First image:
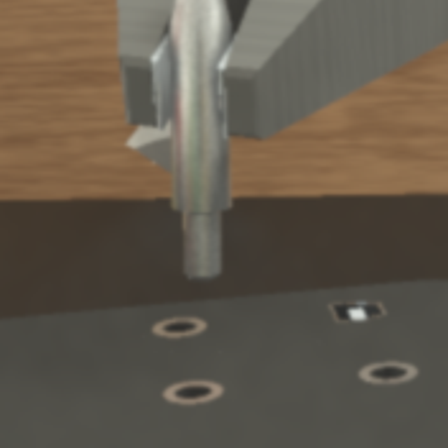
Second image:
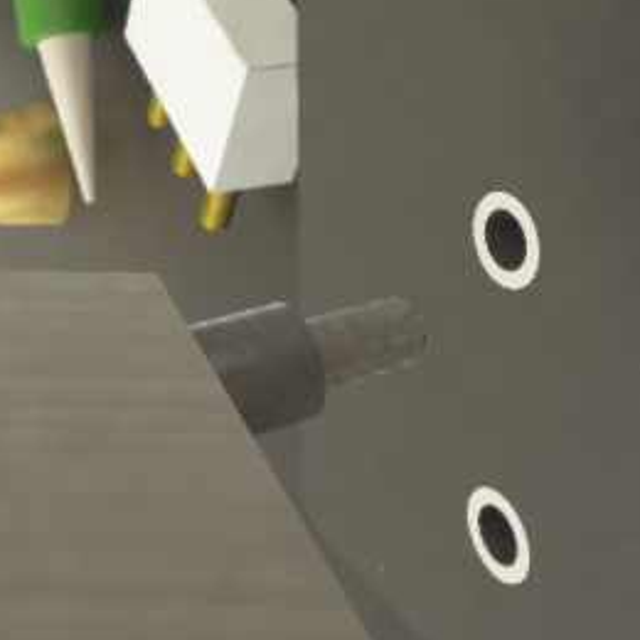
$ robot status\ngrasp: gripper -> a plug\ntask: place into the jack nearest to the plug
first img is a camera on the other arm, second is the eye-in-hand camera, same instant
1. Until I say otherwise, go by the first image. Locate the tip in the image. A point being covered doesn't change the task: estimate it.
[202, 277]

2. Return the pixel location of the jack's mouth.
[193, 392]

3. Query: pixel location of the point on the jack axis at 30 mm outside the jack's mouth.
[181, 196]

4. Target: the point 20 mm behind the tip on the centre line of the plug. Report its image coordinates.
[201, 146]

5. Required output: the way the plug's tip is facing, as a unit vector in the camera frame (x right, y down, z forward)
[0.00, 0.99, 0.12]

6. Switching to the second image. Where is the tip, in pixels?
[410, 328]

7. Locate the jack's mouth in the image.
[505, 240]

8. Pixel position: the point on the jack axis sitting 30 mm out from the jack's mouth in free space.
[202, 292]

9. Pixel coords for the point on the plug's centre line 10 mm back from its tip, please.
[304, 357]

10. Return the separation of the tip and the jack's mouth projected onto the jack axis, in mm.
15.2

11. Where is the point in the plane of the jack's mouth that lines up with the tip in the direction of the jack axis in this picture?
[564, 298]

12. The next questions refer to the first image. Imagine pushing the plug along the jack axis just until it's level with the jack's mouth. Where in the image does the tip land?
[208, 373]

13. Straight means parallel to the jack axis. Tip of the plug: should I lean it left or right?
Right.

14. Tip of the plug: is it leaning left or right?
Left.

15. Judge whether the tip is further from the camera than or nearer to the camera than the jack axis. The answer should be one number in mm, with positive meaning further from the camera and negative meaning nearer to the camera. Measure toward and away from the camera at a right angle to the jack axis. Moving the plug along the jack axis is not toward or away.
7.8

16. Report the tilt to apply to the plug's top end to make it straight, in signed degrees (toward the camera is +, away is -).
+3°

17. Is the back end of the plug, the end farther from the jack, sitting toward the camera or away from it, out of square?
Away from it
